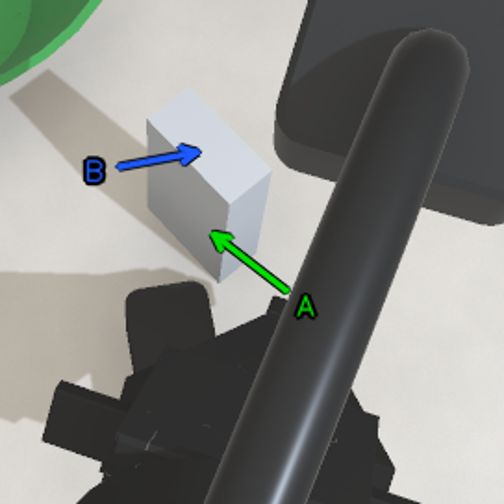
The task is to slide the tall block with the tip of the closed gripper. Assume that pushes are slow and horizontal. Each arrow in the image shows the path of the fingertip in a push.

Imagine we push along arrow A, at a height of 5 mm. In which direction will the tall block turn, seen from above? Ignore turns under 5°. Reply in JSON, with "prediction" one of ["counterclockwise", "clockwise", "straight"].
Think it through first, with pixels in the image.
The push goes from (286, 290) to (213, 234).
In the image, it goes mostly left.
The center of mass is at (204, 190). Projected to the push's height, it's at (201, 225).
The push's line passes through the center of mass.
Pushing left, through the center of mass, slides it with almost no turn.
Answer: {"prediction": "straight"}
